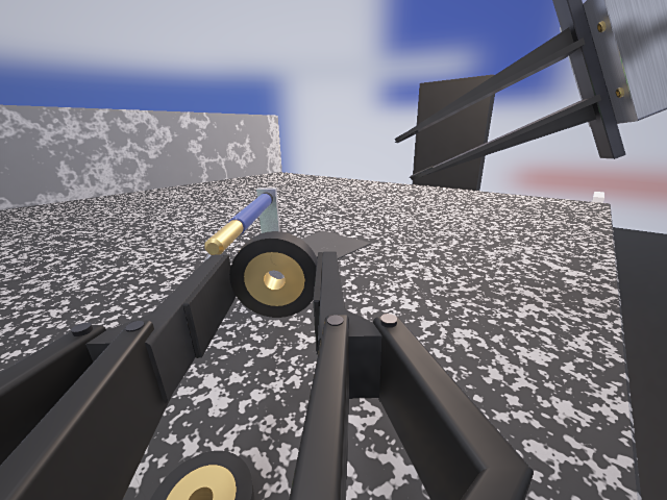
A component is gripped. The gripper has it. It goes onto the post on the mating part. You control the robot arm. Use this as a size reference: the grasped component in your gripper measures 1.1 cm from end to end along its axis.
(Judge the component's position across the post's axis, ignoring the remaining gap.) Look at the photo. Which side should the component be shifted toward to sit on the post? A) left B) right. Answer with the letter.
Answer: A

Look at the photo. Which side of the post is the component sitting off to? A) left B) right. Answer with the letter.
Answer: B

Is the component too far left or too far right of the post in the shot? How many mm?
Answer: Right, 34 mm

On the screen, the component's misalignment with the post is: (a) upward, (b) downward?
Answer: (b) downward

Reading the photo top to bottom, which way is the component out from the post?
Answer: Toward the bottom

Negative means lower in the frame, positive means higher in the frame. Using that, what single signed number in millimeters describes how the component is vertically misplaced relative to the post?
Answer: -9 mm
